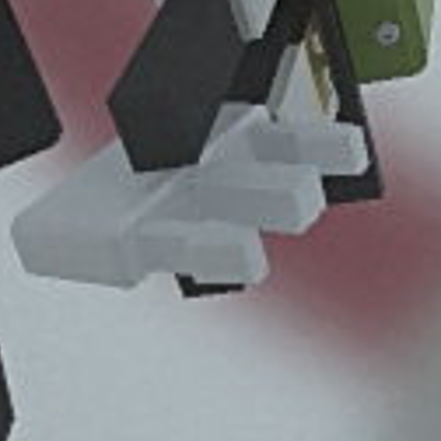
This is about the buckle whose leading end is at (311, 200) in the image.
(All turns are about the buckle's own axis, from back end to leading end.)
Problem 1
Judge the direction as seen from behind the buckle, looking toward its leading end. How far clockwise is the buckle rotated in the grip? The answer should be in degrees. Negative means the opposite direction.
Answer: -4
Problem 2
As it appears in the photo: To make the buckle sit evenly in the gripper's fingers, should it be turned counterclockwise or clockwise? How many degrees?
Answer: counterclockwise, 4°
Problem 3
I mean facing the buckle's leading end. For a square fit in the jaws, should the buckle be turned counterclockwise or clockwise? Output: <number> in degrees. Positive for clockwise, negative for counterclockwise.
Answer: -4
